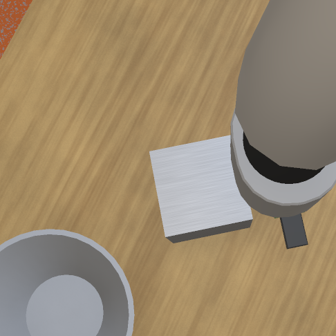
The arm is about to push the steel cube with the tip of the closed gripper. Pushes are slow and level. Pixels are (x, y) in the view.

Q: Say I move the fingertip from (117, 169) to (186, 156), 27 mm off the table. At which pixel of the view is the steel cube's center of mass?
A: (202, 191)

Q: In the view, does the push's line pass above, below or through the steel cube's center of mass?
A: Above it

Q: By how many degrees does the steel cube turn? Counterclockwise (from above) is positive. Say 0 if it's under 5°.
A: -20
